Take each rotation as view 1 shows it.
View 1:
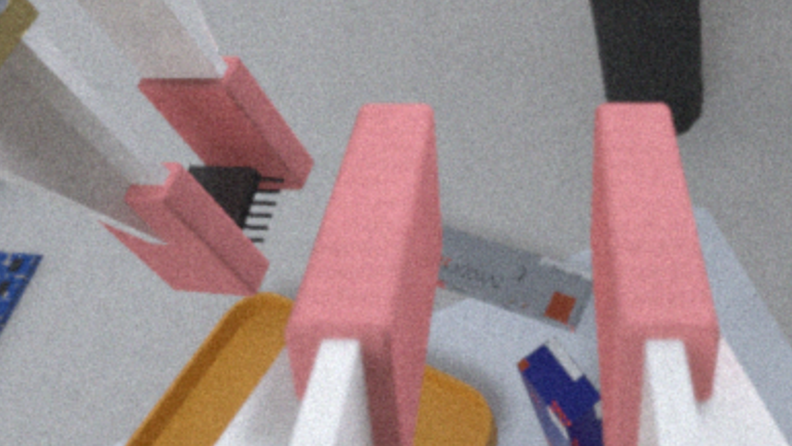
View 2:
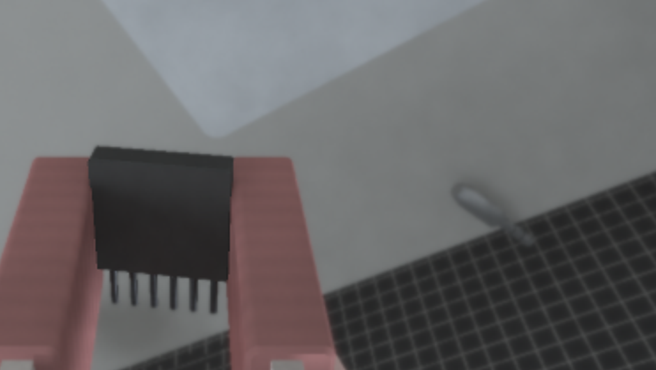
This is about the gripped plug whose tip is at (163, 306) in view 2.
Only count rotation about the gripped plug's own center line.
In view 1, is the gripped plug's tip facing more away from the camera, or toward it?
Toward

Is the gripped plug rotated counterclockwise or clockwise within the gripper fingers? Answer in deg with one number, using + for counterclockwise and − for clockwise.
9
